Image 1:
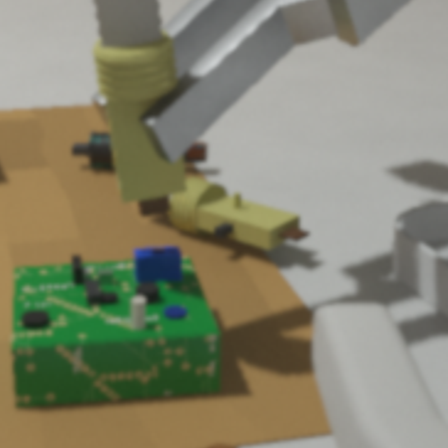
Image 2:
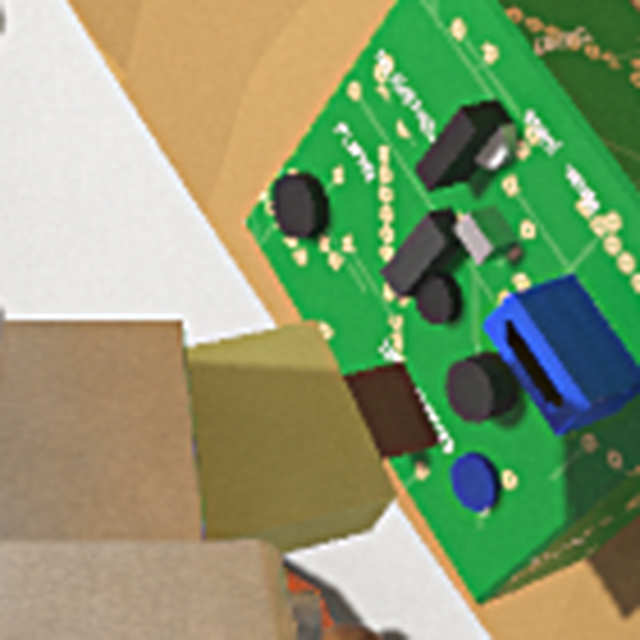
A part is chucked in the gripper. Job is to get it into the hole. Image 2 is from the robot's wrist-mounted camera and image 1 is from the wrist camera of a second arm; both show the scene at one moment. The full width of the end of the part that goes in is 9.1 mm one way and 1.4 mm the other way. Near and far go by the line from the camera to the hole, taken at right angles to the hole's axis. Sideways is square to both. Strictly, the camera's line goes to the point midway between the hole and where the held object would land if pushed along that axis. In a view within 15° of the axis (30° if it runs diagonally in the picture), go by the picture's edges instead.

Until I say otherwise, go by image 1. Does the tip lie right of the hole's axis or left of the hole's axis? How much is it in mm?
left, 0.4 mm
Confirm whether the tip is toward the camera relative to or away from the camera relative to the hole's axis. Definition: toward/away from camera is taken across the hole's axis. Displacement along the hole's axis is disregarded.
toward
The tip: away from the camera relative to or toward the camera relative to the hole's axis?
toward
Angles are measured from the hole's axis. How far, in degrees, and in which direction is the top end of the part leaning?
6° to the left
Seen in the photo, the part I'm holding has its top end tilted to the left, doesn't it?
Yes
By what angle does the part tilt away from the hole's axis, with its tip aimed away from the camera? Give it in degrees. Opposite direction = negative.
11
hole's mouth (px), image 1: (157, 250)
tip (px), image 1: (155, 213)
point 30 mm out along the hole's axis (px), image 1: (156, 151)
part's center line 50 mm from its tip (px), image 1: (133, 51)
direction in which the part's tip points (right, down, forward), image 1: [0.12, 0.86, 0.50]
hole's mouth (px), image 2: (531, 365)
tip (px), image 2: (420, 405)
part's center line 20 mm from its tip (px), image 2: (209, 456)
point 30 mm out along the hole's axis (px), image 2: (268, 453)
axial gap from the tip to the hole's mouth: 12.1 mm
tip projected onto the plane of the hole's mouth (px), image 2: (518, 370)
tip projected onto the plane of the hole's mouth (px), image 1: (156, 253)
